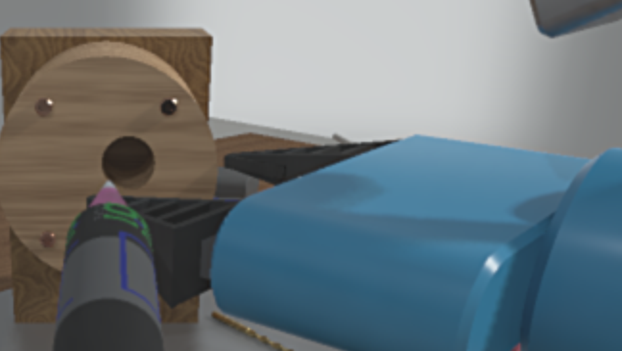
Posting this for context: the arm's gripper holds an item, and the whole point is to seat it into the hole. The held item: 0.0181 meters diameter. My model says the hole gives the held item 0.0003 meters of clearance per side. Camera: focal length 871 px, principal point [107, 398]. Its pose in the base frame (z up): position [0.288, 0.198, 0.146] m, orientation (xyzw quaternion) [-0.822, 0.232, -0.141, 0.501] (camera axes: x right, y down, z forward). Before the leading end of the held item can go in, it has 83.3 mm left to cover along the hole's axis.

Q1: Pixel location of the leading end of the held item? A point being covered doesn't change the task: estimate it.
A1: [108, 184]
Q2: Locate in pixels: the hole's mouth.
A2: [128, 163]
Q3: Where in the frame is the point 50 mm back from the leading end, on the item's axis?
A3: [108, 256]
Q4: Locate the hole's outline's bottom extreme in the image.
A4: [127, 190]
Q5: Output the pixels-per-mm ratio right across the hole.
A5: 2.9
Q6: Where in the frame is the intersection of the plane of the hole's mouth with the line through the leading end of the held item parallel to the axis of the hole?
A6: [108, 126]
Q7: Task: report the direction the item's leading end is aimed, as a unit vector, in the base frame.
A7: [0.52, 0.85, 0.06]
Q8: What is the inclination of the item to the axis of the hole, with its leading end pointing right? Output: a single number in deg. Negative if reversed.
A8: 0
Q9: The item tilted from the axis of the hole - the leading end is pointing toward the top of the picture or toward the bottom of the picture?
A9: up
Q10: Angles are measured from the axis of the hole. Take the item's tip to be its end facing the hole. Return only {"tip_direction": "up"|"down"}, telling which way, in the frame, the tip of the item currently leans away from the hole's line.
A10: {"tip_direction": "up"}
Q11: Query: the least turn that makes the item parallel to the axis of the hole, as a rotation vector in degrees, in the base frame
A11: [-3, 2, 0]
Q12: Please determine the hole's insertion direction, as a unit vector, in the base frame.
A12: [0.52, 0.85, 0.00]
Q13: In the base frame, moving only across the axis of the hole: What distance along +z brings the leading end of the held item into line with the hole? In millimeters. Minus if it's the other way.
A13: -12.5
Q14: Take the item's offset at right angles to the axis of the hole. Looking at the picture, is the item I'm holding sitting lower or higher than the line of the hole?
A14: higher
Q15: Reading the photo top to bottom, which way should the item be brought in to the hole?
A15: Toward the bottom
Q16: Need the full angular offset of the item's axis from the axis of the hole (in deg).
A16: 3 degrees
